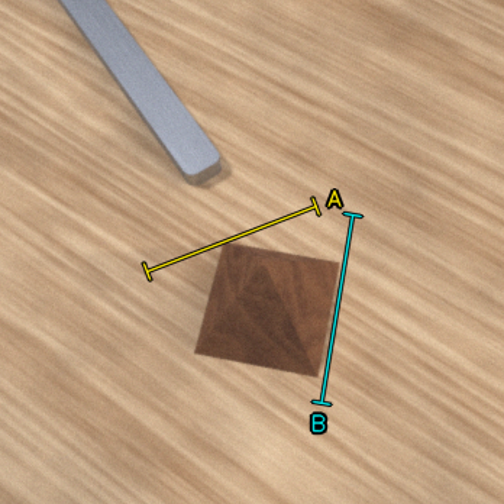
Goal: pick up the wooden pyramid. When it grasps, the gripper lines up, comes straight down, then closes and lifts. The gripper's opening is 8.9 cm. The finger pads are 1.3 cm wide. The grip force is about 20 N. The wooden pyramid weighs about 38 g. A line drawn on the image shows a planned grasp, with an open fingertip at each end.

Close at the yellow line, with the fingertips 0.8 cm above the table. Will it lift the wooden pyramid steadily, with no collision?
No
